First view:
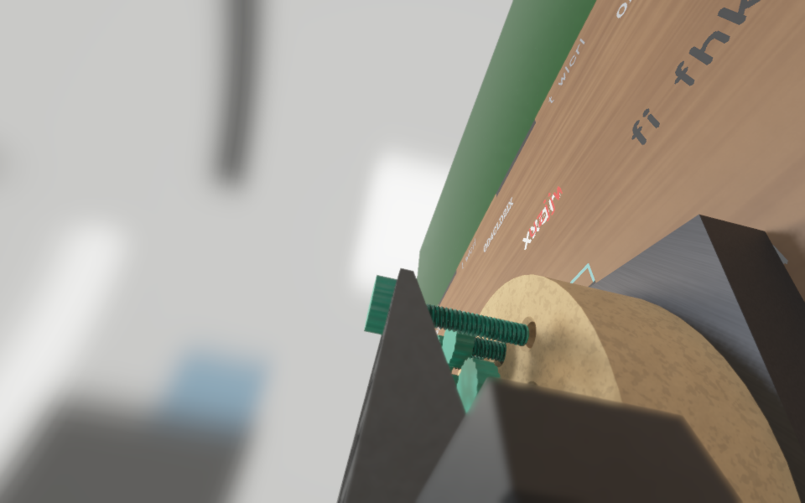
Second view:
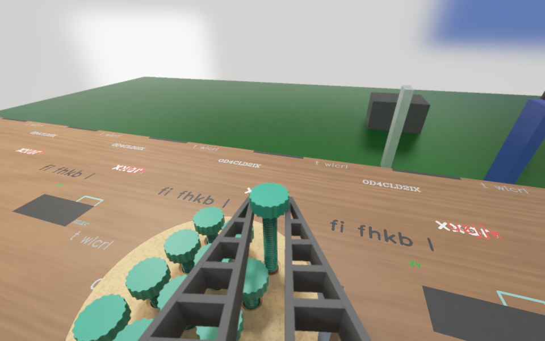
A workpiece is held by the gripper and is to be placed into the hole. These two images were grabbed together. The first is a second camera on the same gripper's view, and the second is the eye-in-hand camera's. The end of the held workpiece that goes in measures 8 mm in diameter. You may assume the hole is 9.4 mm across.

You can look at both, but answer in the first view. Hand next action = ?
Shift the workpiece 0.7 mm toward the top of the picture and 0.8 mm further from the camera. Then push it straight in.
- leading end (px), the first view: (524, 335)
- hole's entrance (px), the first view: (527, 333)
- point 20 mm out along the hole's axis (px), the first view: (472, 322)
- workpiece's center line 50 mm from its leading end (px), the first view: (383, 305)
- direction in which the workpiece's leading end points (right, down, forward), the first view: [0.97, 0.22, 0.08]
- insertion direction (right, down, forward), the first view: [0.97, 0.22, 0.08]
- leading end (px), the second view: (270, 266)
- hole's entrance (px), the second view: (271, 266)
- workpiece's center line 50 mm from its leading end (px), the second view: (269, 201)
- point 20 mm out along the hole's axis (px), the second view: (270, 243)
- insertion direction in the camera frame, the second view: [0.01, 0.85, 0.53]
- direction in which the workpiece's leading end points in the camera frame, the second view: [0.01, 0.85, 0.53]
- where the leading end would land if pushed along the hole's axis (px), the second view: (271, 267)
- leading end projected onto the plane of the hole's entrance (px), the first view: (527, 336)
